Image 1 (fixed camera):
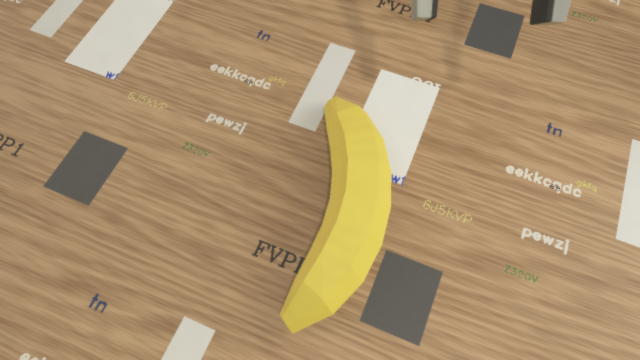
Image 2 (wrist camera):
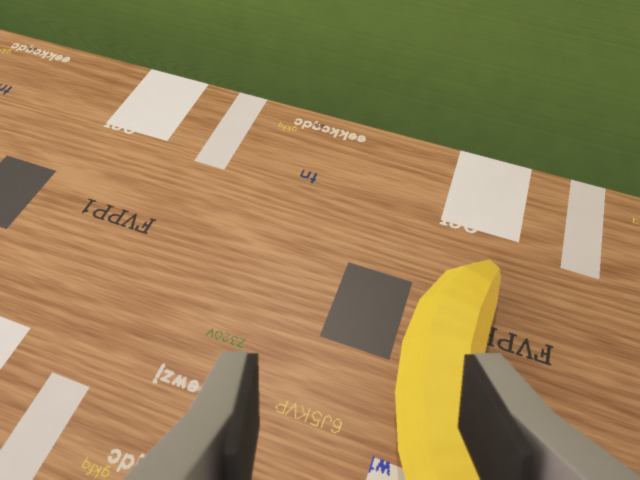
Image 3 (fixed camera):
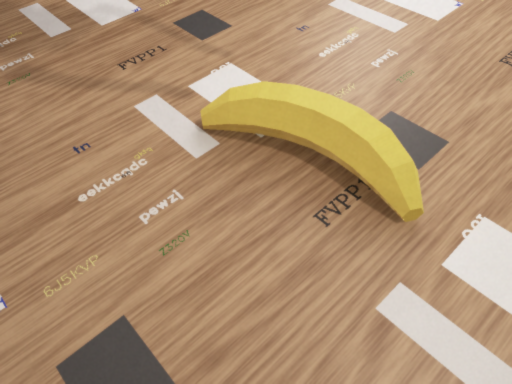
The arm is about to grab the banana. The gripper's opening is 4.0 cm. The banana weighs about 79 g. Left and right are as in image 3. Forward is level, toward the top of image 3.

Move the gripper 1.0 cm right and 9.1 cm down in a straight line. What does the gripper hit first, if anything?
Nothing
